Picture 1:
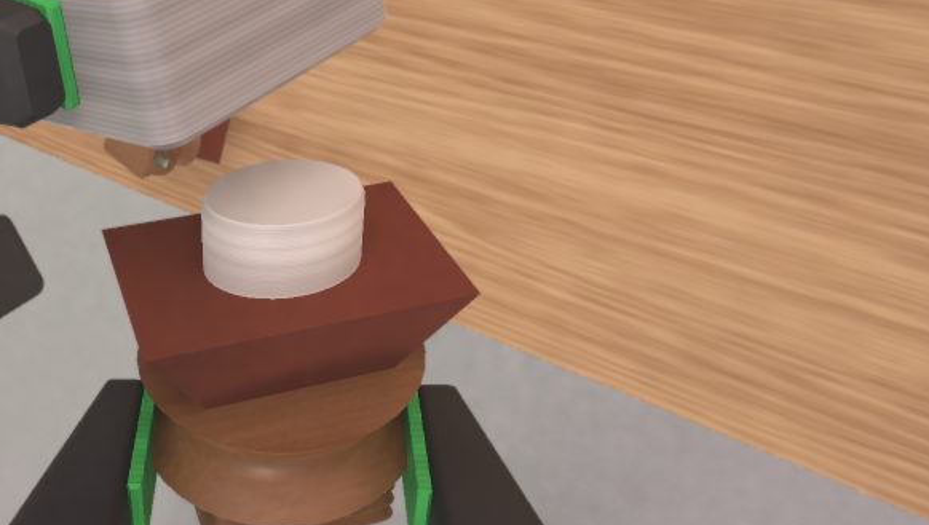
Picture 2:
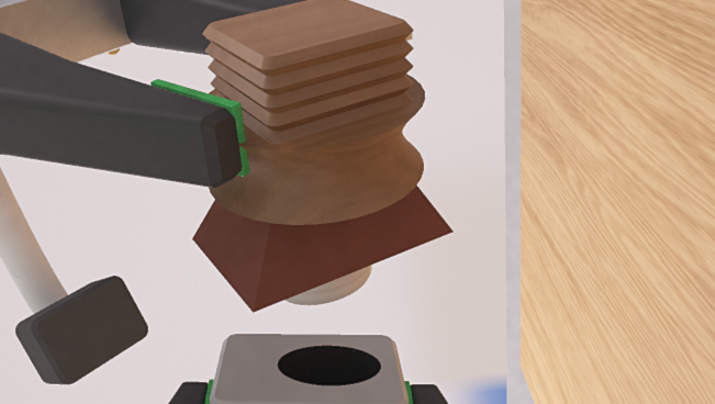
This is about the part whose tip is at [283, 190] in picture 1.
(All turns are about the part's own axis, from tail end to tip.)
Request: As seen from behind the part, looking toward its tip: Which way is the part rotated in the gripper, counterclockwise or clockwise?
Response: clockwise
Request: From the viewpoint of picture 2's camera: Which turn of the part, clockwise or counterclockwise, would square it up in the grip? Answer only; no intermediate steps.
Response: counterclockwise
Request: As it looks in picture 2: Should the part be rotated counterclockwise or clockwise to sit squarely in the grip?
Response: counterclockwise
